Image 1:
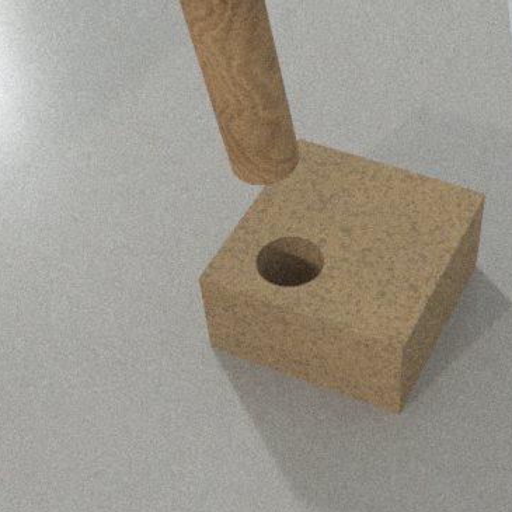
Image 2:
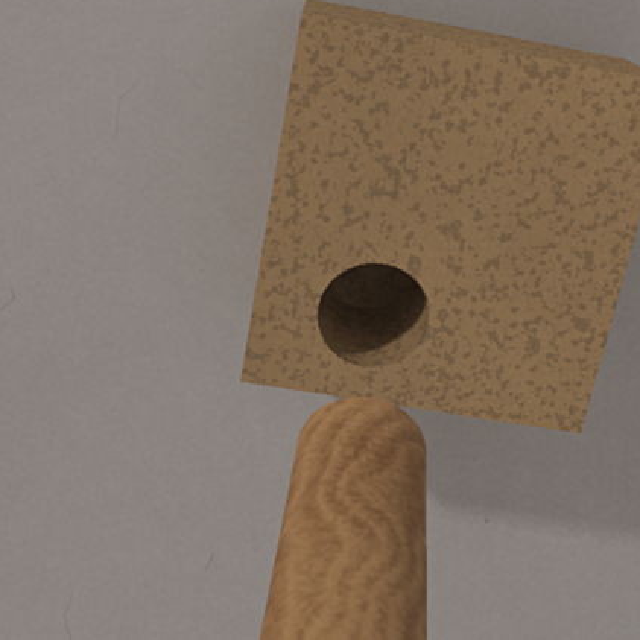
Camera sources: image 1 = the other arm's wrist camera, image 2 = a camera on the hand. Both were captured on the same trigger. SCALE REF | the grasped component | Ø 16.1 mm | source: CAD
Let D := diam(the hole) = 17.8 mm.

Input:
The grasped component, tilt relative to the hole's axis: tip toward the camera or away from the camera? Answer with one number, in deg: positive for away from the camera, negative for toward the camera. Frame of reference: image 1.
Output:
5
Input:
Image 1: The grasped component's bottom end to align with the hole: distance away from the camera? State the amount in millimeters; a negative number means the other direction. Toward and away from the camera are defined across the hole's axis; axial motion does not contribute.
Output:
2.1
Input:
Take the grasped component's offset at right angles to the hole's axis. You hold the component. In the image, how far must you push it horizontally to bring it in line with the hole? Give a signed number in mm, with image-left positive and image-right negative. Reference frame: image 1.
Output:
-3.8 mm
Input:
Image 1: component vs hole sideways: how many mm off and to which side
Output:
3.8 mm, left
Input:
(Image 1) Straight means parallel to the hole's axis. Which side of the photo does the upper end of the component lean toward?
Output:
The left.
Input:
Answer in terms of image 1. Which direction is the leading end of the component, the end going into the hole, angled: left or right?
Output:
right
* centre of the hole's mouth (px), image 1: (290, 261)
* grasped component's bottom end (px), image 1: (265, 159)
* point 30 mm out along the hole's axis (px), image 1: (283, 174)
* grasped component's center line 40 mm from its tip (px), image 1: (227, 18)
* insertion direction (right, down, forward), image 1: [0.01, 0.60, 0.80]
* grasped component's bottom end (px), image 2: (361, 451)
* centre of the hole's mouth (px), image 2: (373, 316)
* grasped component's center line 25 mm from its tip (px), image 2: (347, 600)
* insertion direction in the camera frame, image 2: [-0.05, -0.29, 0.95]
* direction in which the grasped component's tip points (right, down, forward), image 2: [0.04, -0.40, 0.92]
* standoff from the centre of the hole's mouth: 36.8 mm
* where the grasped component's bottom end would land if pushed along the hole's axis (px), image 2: (355, 335)
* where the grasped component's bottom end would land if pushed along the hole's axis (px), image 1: (275, 268)
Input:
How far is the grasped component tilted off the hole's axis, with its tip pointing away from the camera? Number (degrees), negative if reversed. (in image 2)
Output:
-6
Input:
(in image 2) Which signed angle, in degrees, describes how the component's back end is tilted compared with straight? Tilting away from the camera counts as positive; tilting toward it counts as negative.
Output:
+6°
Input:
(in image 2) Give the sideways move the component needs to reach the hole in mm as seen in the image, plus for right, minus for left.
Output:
+3.2 mm
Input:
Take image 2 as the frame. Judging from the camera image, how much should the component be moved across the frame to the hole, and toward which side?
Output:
3.2 mm toward the right
